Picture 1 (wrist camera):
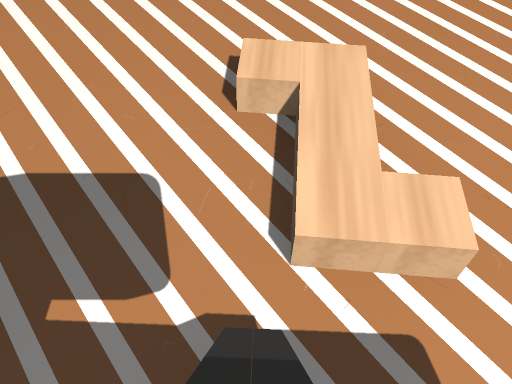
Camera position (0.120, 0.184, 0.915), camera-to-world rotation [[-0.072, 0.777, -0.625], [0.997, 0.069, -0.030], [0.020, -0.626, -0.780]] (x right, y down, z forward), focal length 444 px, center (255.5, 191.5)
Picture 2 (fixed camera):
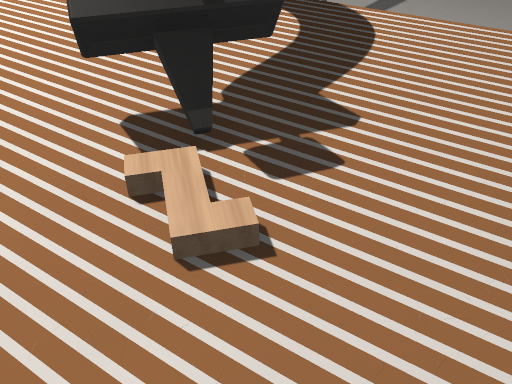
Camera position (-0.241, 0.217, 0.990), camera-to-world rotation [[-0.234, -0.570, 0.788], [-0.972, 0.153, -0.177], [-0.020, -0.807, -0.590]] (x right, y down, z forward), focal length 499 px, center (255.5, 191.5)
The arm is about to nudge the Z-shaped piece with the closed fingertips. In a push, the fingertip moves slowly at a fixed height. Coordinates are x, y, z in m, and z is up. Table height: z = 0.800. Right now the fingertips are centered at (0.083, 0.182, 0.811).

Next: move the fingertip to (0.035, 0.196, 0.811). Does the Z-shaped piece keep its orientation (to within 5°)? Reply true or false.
true
